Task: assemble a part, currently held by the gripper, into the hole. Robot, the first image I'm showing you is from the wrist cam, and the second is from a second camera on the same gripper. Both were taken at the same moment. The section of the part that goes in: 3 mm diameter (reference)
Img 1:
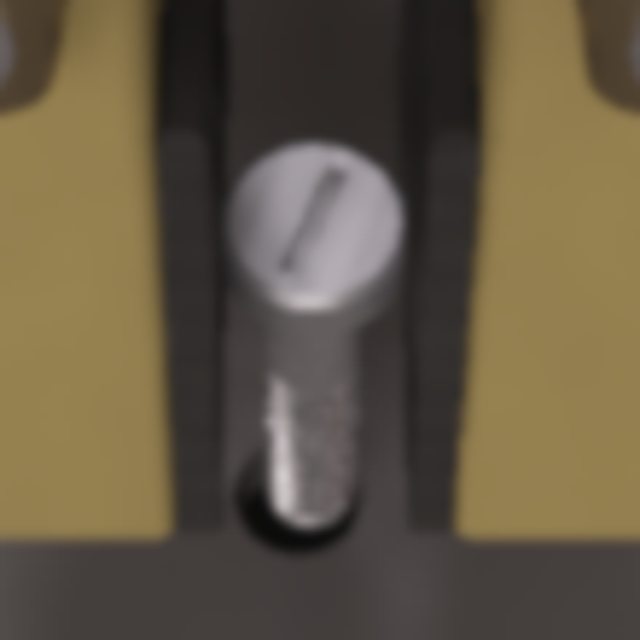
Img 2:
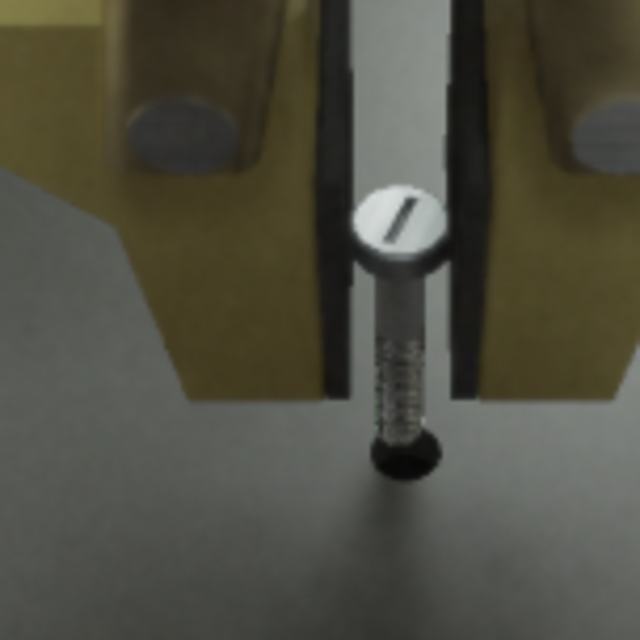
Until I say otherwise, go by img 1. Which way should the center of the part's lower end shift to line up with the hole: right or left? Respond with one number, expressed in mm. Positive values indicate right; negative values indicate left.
-0.4

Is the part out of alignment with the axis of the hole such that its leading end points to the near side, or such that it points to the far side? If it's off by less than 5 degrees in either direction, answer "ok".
ok

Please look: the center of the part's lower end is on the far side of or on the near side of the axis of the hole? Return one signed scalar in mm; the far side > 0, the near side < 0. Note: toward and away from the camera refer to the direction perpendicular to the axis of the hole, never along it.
-0.6

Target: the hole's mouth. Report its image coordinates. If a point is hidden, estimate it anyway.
[298, 495]

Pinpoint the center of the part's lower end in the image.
[310, 488]

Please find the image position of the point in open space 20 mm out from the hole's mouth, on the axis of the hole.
[299, 215]

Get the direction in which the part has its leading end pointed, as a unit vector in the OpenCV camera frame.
[0.00, 0.46, 0.89]

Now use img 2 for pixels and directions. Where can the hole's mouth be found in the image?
[405, 452]

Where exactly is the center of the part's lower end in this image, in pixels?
[399, 427]

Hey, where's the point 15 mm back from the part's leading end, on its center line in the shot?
[400, 266]

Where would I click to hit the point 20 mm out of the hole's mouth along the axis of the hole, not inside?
[408, 235]

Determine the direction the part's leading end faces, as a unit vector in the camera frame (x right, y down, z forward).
[0.00, 0.66, 0.75]

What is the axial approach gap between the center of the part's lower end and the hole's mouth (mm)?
1.8 mm

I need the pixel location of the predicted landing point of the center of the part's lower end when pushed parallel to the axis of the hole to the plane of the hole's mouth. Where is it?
[398, 445]

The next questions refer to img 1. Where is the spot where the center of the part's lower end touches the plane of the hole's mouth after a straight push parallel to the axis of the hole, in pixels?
[310, 510]

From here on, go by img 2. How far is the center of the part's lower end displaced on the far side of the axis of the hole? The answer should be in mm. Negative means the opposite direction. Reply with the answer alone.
0.6

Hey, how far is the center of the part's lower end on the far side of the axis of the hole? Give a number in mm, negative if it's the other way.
0.6

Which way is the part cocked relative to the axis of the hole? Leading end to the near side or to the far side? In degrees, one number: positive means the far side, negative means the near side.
0
